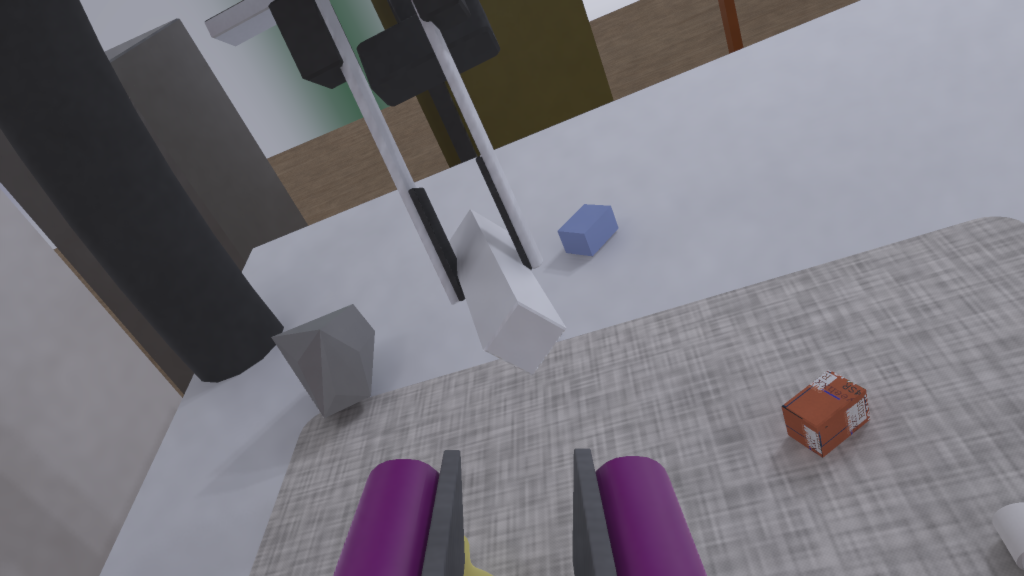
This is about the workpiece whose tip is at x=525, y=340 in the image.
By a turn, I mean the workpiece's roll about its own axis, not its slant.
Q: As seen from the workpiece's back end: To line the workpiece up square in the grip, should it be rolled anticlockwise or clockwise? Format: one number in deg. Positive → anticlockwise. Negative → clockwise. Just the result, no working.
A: 30
